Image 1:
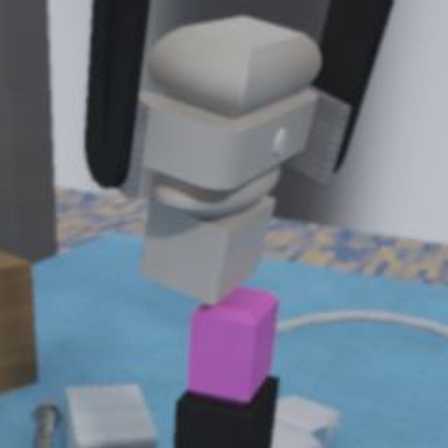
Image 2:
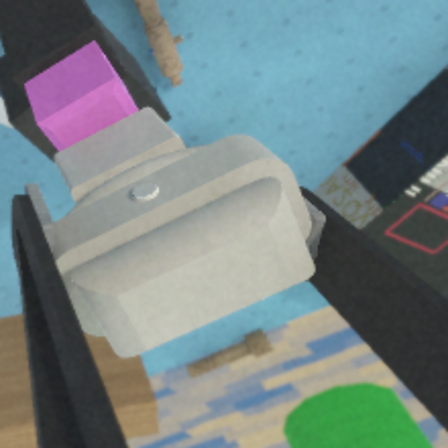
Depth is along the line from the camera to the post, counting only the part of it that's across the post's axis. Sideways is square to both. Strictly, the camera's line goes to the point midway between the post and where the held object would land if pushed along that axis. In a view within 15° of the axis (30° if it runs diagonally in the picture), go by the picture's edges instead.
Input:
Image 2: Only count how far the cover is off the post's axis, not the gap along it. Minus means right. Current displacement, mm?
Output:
-1.5 mm
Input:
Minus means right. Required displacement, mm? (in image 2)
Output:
1.5 mm
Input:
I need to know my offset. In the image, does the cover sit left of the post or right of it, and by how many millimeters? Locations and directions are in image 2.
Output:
Right of it, 1.5 mm
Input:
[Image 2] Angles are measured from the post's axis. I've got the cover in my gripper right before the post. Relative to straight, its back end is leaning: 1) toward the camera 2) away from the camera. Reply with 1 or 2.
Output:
1
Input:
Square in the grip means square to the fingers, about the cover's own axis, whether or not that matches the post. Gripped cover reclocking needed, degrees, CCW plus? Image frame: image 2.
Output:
-29.4°
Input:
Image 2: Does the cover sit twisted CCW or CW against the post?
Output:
It sits twisted 6.9° CW.
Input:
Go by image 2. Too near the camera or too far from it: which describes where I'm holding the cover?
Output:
Too far from it.
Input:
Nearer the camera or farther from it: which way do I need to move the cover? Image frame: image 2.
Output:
Nearer the camera.
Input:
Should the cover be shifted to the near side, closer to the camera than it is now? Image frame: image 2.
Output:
Yes
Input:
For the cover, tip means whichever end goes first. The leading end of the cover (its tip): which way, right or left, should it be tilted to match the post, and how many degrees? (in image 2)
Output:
Right, 5.2°
